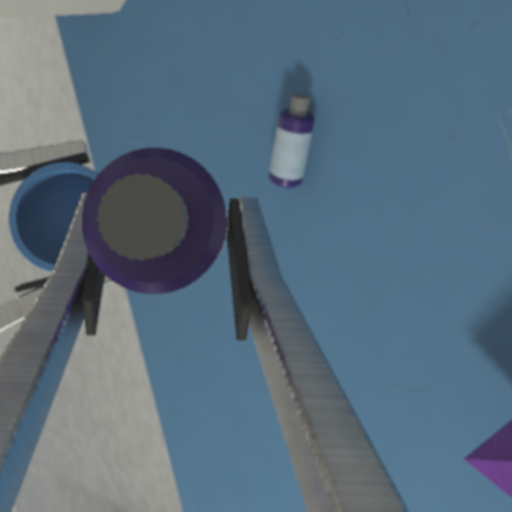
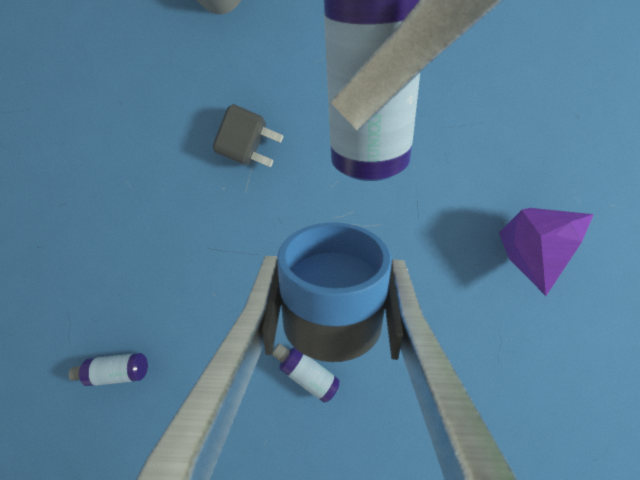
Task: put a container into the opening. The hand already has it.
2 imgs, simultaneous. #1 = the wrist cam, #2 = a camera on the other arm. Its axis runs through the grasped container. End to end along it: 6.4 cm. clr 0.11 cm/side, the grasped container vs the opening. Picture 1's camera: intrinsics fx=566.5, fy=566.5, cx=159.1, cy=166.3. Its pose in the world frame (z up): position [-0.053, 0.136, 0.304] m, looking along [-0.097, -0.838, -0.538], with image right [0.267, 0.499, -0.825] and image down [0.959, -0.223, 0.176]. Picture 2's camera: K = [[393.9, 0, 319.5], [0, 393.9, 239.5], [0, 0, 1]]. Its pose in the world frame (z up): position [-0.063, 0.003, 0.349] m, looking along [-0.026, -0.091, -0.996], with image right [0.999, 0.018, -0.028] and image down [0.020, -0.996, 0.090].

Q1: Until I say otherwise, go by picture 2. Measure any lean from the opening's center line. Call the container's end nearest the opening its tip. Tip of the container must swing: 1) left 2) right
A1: 1
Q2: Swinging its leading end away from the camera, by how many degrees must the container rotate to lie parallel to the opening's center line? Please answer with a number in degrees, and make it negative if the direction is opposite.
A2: -6
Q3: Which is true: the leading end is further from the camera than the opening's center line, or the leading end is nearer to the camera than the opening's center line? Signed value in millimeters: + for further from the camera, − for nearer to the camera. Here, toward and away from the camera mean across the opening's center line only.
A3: 30.5
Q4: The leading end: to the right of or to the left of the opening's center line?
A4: right
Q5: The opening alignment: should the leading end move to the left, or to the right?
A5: left
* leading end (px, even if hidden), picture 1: [180, 226]
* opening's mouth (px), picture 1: [63, 217]
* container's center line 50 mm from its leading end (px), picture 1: [153, 219]
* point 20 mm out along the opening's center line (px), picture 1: [48, 216]
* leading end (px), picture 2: [370, 162]
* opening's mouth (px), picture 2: [334, 254]
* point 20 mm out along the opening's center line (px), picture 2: [336, 188]
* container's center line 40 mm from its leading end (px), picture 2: [374, 18]
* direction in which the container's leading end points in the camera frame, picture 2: [0.06, 0.73, 0.68]
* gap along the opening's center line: 12.3 mm
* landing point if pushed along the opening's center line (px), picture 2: [367, 196]
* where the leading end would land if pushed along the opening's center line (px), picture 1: [179, 225]
